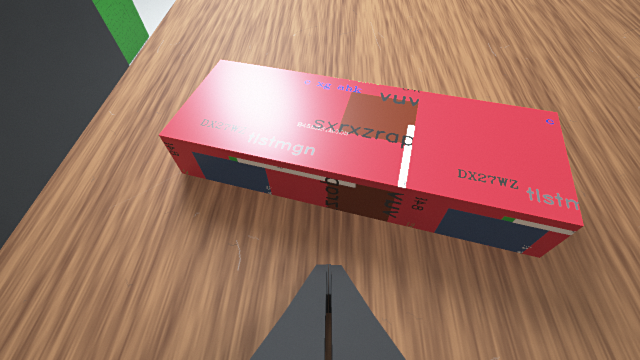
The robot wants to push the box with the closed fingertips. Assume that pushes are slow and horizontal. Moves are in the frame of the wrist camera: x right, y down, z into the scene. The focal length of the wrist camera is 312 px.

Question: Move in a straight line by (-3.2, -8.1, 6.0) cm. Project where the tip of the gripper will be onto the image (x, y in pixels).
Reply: (279, 130)

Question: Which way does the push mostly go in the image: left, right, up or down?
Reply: up

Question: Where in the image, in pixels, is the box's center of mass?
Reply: (357, 144)

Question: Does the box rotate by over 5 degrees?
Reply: Yes
